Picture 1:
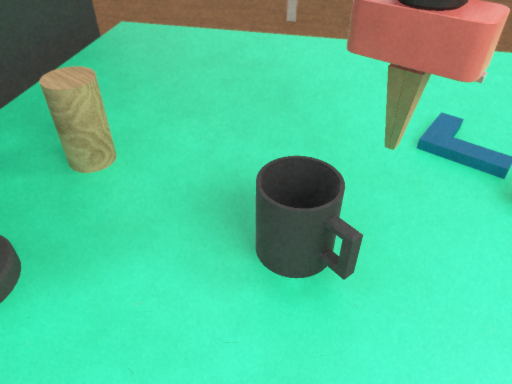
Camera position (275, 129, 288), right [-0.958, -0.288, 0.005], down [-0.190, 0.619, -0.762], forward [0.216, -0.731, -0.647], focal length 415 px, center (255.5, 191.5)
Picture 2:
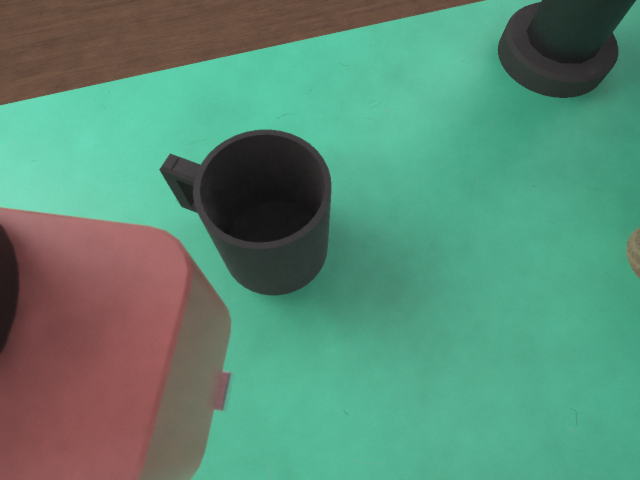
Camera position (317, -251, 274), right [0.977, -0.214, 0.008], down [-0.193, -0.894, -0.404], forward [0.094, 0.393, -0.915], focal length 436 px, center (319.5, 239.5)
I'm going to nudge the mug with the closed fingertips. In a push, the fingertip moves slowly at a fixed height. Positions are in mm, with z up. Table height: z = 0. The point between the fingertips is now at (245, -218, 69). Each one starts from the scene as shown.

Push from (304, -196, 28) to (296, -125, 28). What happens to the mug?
It slides, and turns clockwise by about 15° (seen from above).

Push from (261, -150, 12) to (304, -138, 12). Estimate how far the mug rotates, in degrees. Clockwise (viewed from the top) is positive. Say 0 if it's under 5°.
-17

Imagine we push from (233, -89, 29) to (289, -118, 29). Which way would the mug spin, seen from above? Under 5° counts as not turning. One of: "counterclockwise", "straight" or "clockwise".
straight

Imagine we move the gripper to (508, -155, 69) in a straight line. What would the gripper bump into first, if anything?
Nothing

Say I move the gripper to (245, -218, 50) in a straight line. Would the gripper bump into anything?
No
